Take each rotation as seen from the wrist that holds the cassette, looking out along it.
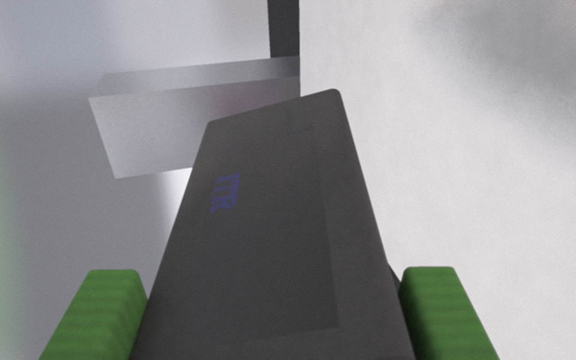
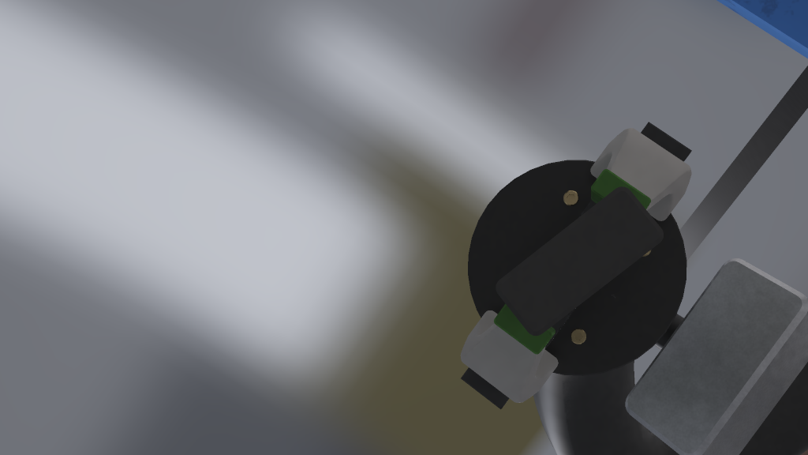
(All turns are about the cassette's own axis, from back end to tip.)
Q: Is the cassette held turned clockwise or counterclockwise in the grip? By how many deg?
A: Counterclockwise, 16 degrees
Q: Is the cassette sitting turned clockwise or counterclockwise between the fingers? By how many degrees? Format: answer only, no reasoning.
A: Counterclockwise, 16 degrees
